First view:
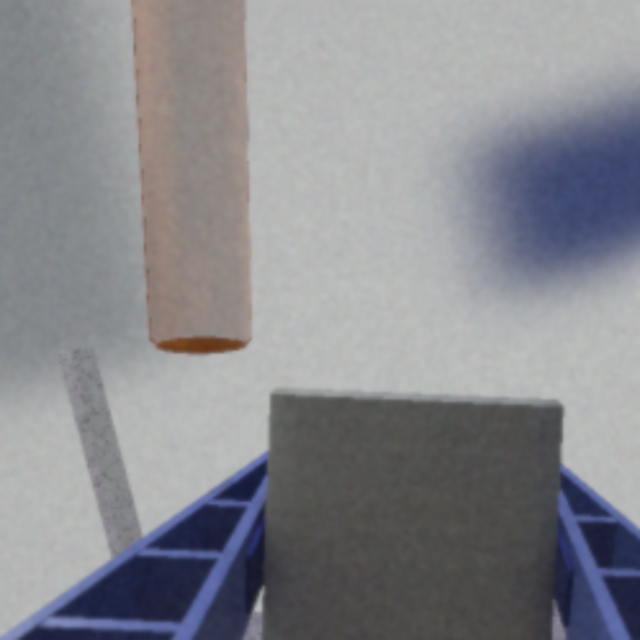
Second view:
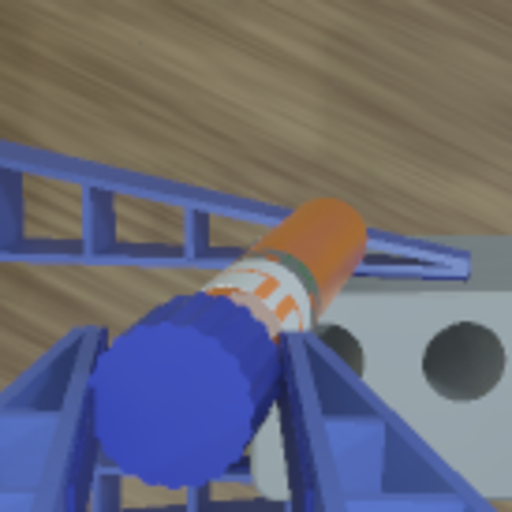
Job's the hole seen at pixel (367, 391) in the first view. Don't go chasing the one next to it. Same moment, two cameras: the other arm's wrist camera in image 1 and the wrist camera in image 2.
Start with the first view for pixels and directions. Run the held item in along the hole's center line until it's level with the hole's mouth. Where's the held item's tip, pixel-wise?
[200, 384]
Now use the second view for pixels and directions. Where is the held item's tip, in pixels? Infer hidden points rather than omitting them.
[326, 238]
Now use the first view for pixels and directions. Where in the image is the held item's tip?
[201, 345]
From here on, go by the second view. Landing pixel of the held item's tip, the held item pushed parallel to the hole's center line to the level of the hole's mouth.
[324, 232]
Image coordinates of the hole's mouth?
[323, 363]
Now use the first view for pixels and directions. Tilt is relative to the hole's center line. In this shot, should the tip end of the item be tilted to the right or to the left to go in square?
It should be tilted to the left.
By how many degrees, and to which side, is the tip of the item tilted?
3° to the right
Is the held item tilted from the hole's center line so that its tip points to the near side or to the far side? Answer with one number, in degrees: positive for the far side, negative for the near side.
13
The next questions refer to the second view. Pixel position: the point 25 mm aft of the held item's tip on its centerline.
[299, 267]
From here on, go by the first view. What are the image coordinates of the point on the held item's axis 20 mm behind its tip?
[195, 184]
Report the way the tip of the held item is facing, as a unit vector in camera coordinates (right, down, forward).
[-0.03, 0.96, 0.29]
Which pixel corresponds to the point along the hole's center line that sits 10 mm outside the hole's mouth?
[370, 313]
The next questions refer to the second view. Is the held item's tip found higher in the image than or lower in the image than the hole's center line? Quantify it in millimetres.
22 mm higher
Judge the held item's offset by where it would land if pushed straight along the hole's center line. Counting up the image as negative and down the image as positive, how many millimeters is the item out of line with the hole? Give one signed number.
-22 mm
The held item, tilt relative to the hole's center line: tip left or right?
right
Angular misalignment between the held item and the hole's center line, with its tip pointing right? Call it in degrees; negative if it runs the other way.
14
